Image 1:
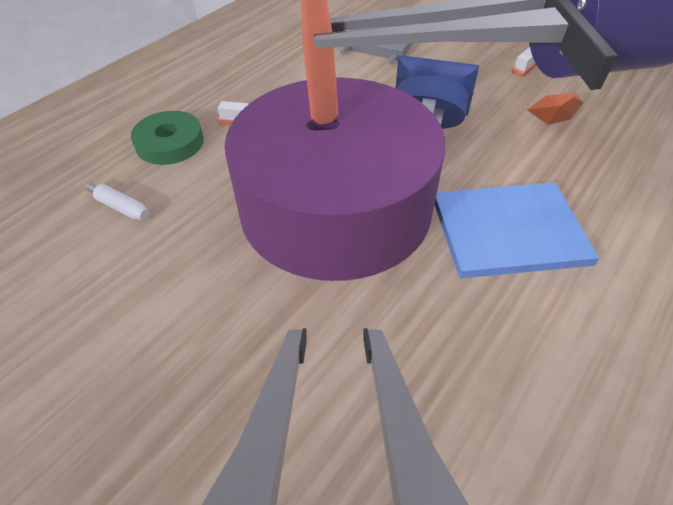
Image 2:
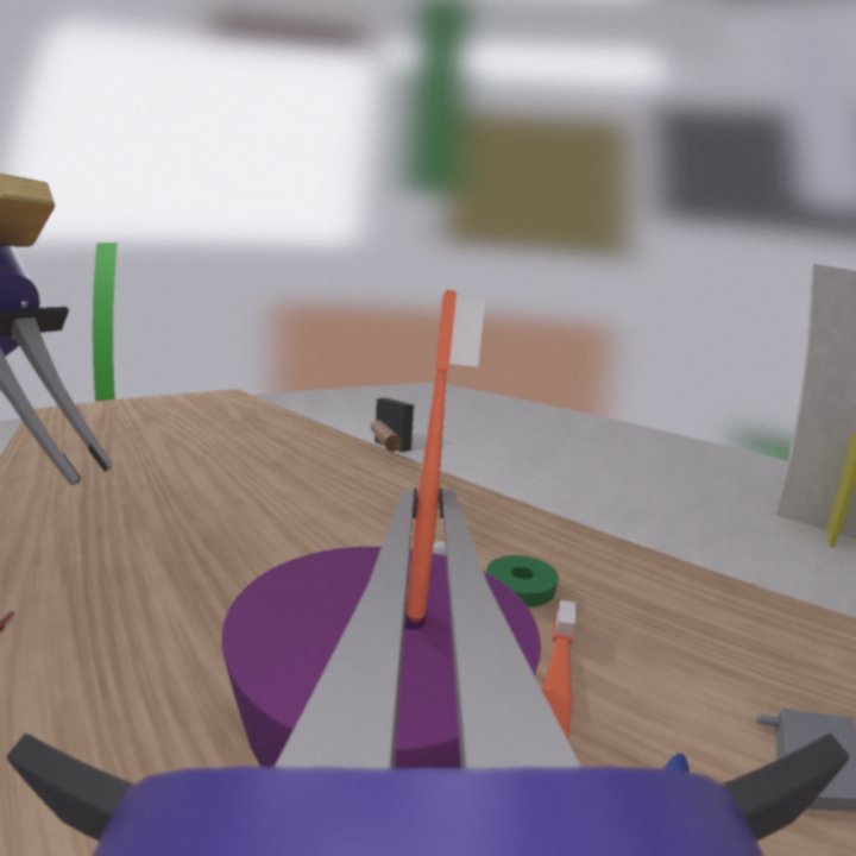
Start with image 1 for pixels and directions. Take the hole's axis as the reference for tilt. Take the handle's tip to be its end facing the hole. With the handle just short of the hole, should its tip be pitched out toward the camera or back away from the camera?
Back away from the camera
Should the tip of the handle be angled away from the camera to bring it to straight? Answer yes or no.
yes
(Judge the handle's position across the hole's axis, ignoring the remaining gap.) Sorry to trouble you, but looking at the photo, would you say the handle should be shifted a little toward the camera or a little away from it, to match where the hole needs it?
toward
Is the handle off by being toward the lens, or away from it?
Away from the lens, 1 mm.
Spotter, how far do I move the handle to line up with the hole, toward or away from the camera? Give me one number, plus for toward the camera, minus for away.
+1 mm
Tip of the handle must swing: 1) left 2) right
1
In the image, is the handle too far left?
No
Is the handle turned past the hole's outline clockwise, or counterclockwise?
counterclockwise
